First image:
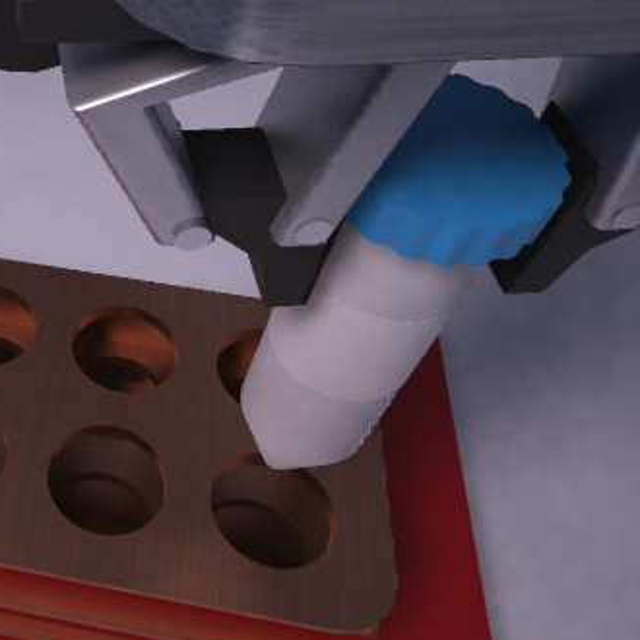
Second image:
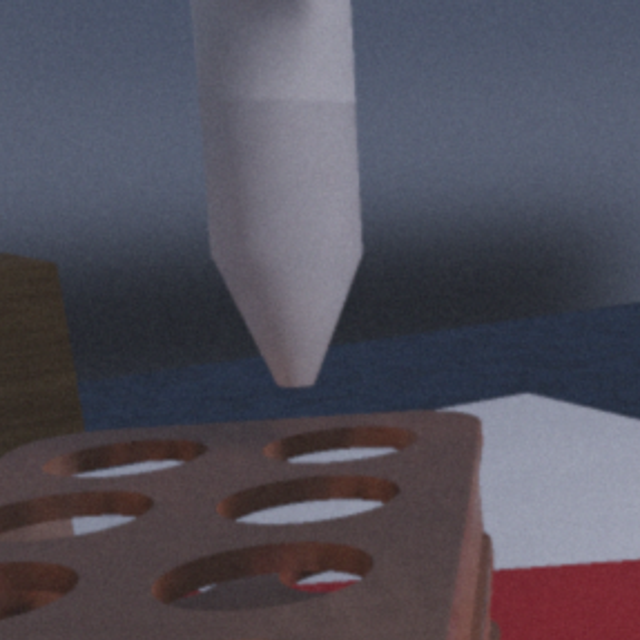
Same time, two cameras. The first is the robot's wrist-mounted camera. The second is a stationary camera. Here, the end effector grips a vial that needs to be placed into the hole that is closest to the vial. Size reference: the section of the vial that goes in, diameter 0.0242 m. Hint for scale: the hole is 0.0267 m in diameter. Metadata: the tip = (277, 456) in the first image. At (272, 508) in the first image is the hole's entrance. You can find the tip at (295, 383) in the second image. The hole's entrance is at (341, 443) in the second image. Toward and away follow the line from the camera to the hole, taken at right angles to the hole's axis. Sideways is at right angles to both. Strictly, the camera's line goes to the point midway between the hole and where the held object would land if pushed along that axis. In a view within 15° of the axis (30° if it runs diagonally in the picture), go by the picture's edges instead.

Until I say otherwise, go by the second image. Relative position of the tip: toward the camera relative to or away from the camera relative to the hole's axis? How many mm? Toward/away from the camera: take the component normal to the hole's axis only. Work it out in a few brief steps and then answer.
The second image: tip at (295, 383), hole at (341, 443)
The first image: tip at (277, 456), hole at (272, 508)
Let g be the gap along the axis, d the offset away from the second image's camera, and s the offset to the right in the second image
s ≈ -6.3 mm
In the second image it looks 10.8 mm out along the axis: 0.98 g + 0.21 d = 10.8
In the first image it looks -3.7 mm across the axis (right is positive): 0.84 d + 0.54 s = -3.7
Solving: g = 11.1 mm, d = -0.4 mm
Answer: 0.4 mm toward

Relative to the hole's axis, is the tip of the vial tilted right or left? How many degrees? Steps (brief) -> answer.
Tip at (295, 383)
50 mm back along its center line: (276, 73)
If it were straight, that would be at (256, 74)
The difference has a component of 19.4 px right
At about 6.47 px/mm, that's 19.4 / 6.47 = 3.0 mm
Its top leans asin(3.0 / 50) = 3° that way, so its tip points left
Answer: 3° left

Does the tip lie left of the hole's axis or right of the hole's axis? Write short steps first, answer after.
Tip at (295, 383), hole at (341, 443)
Gap along the axis ≈ 11.1 mm
Pushed straight in, it lands at (303, 447)
Its miss has a component of 37.6 px left
Scale that way ≈ 5.95 px/mm
Offset = 37.6 / 5.95 = 6.3 mm
Answer: left
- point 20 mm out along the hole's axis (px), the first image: (294, 463)
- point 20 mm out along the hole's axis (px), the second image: (327, 328)
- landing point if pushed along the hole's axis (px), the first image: (265, 481)
